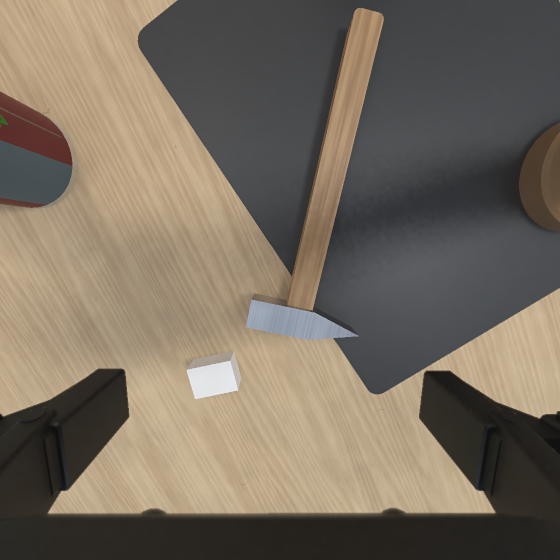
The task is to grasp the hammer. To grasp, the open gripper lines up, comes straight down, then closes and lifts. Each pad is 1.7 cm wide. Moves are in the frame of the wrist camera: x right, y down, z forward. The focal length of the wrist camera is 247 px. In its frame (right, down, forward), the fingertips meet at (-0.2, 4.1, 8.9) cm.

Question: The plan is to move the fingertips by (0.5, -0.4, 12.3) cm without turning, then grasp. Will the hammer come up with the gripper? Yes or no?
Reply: No

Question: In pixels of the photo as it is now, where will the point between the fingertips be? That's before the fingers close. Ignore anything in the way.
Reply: (283, 323)
